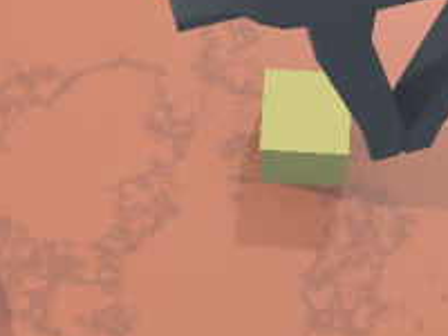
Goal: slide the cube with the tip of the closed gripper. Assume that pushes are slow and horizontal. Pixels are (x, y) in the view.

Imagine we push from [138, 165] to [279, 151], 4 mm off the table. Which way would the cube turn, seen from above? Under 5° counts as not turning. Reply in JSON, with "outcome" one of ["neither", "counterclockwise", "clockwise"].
{"outcome": "counterclockwise"}
